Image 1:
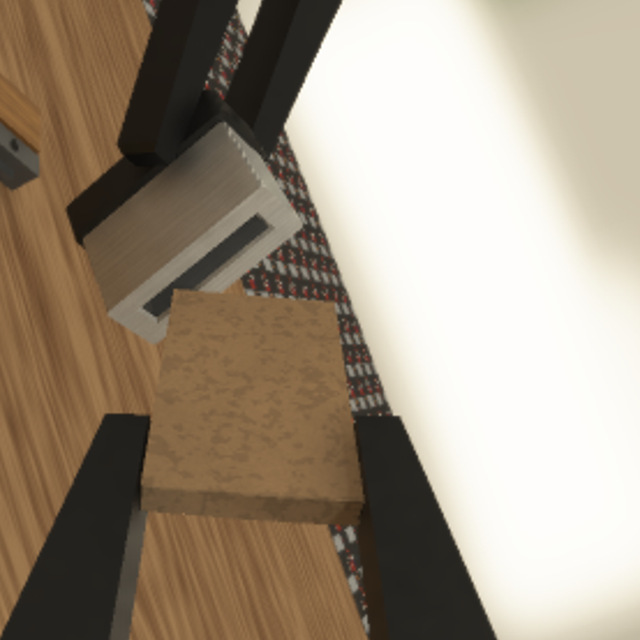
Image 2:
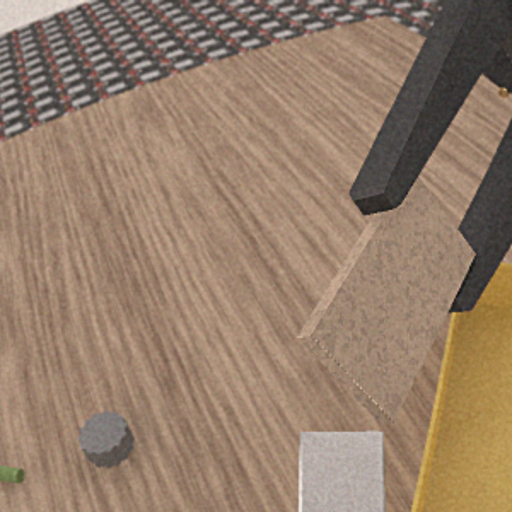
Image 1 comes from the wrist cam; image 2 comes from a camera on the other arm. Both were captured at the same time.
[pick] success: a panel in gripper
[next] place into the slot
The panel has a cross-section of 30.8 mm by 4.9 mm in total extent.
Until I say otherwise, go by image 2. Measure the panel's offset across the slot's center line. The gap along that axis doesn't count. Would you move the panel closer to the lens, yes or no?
No
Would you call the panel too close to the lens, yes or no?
Yes
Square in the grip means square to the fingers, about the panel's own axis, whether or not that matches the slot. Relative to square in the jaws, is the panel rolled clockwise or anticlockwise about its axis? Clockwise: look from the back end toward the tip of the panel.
Clockwise
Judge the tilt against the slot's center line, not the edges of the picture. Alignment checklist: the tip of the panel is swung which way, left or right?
left
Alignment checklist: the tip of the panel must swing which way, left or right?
right
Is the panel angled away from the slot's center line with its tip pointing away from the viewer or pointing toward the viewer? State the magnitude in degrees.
Toward, 7°
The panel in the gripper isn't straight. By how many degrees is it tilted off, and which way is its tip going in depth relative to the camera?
7°, tip toward the camera
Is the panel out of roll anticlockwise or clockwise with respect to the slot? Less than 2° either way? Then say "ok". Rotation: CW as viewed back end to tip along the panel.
Clockwise
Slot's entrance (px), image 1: [205, 269]
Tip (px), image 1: [253, 306]
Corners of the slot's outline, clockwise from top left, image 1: [142, 309], [256, 216], [270, 229], [157, 320]
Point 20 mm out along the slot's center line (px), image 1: [238, 337]
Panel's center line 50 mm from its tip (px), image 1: [251, 472]
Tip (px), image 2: [347, 381]
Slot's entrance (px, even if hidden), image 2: [341, 463]
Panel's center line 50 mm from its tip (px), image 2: [428, 233]
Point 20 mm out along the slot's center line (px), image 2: [341, 380]
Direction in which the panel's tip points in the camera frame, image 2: [-0.45, 0.79, -0.41]
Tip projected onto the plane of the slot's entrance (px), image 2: [347, 455]
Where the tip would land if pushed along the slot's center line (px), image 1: [224, 249]
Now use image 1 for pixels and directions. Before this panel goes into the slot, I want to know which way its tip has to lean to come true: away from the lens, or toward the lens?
Toward the lens
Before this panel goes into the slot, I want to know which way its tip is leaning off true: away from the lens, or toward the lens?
Away from the lens
